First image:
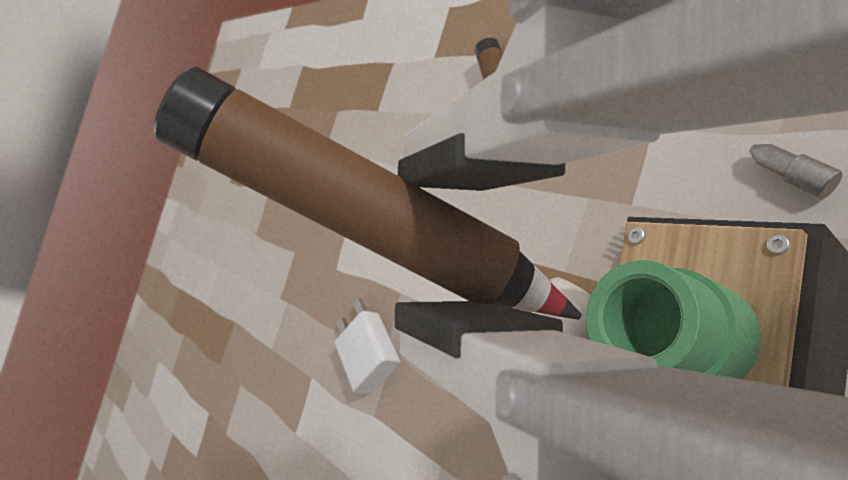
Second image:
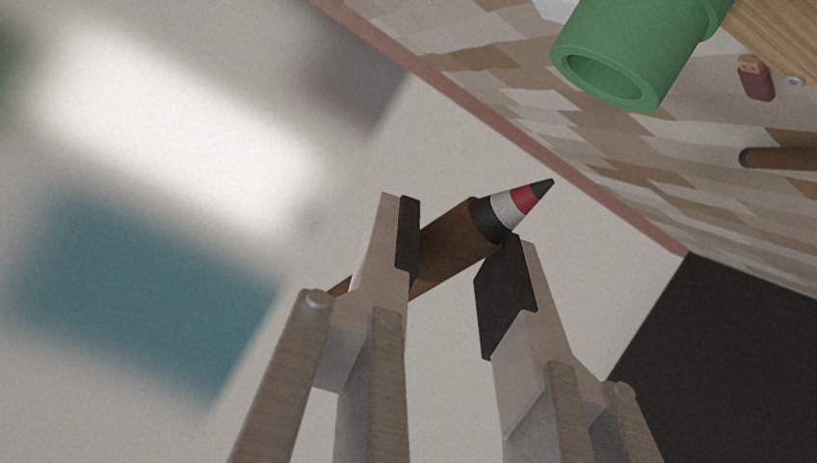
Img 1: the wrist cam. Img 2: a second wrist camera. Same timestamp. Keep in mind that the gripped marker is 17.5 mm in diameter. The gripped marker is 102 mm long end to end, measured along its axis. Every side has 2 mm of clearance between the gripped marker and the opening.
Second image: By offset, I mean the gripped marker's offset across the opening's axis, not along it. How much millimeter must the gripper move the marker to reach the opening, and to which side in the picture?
3.0 mm to the left
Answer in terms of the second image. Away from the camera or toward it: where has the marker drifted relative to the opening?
Away from it
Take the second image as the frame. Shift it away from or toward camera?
Toward
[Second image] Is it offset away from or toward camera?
Away
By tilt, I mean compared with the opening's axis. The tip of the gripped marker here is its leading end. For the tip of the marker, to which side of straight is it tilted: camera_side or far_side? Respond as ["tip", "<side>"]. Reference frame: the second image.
["tip", "camera_side"]
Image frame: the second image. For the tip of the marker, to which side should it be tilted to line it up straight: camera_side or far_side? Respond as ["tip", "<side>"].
["tip", "far_side"]
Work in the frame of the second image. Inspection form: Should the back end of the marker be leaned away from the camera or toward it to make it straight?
The back end should be leaned 24° toward the camera.
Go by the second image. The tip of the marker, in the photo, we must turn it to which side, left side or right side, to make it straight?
left
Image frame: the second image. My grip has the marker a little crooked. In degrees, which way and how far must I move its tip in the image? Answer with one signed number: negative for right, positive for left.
26°
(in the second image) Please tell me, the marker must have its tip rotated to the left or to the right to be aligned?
To the left.
